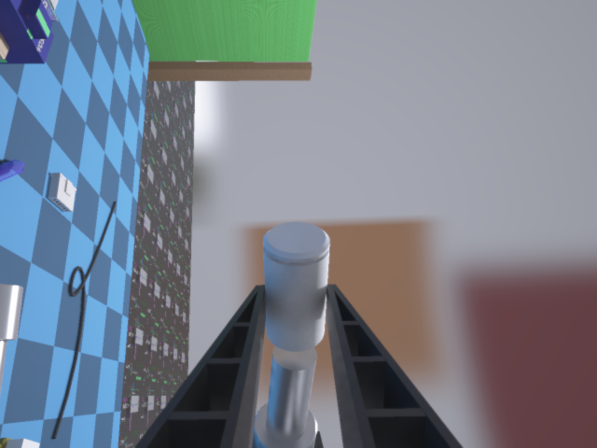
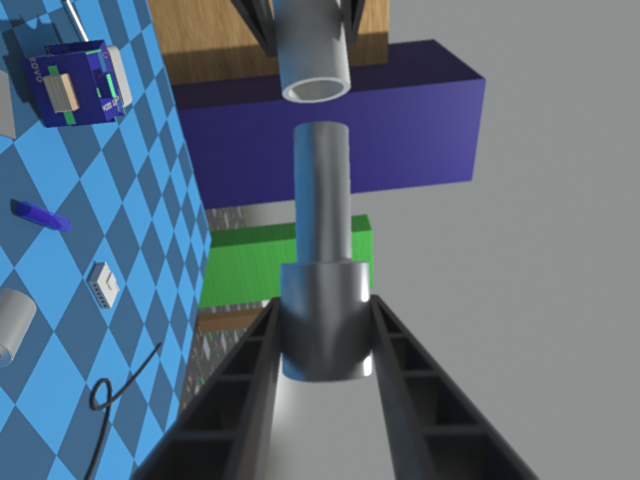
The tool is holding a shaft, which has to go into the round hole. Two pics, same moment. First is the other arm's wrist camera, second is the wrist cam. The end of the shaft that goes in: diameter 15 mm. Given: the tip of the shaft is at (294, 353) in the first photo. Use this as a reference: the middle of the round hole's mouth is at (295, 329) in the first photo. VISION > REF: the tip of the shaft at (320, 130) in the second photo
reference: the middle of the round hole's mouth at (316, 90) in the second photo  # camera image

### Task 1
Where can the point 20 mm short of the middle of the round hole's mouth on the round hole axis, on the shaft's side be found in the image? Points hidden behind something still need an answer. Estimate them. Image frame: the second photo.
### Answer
(324, 162)
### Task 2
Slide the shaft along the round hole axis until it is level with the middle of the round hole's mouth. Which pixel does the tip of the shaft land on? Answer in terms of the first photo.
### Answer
(295, 329)
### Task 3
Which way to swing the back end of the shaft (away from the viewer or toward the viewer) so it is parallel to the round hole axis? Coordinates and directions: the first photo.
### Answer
Away
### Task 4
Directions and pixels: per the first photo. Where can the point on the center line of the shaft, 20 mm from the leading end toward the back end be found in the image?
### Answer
(289, 394)
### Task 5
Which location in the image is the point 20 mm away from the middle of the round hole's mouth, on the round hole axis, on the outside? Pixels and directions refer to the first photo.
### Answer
(294, 371)
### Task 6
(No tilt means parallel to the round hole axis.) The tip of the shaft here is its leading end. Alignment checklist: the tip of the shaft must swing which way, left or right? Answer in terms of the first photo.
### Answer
left
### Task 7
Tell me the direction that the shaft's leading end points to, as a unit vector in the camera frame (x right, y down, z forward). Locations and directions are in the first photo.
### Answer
[0.10, -0.88, -0.46]
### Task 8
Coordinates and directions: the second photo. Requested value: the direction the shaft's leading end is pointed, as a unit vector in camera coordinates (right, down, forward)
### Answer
[-0.03, -1.00, 0.06]
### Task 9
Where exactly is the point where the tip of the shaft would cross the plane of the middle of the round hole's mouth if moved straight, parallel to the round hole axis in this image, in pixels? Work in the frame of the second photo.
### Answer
(316, 90)
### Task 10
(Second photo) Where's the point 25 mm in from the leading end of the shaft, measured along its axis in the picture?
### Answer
(323, 220)
